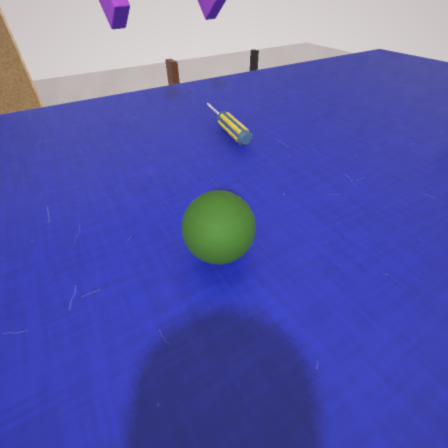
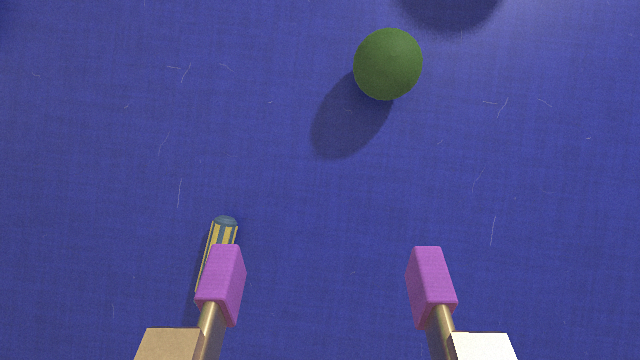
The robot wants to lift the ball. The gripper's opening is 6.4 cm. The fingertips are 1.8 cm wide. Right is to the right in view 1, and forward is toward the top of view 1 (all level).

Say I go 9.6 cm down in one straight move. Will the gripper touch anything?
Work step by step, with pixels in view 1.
Path of the gripper's tip: (172, 13) to (186, 142)
Height above the table: 12.3 cm to 2.7 cm
Nothing is in the way.
Answer: No
